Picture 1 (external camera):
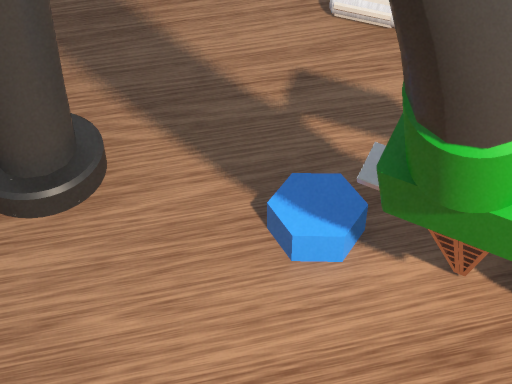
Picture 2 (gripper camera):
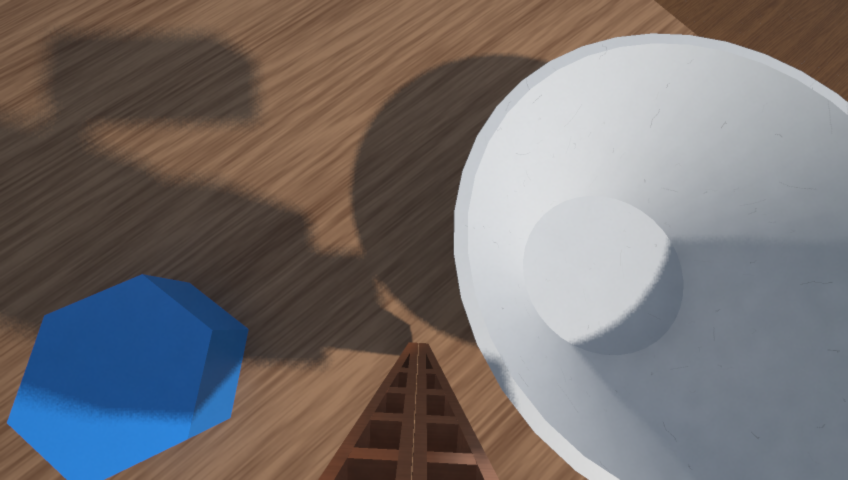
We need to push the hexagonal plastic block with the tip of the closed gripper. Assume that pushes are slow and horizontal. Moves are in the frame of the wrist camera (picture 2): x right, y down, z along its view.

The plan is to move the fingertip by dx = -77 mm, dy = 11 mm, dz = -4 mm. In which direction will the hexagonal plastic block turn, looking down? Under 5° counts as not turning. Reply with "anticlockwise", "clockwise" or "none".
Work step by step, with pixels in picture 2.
The push goes from (417, 355) to (195, 392).
In picture 2, it goes mostly left.
The center of mass is at (143, 369). Projected to the push's height, it's at (151, 368).
The push's line passes below the center of mass.
Pushing left, below the center of mass, turns it clockwise.
Answer: clockwise
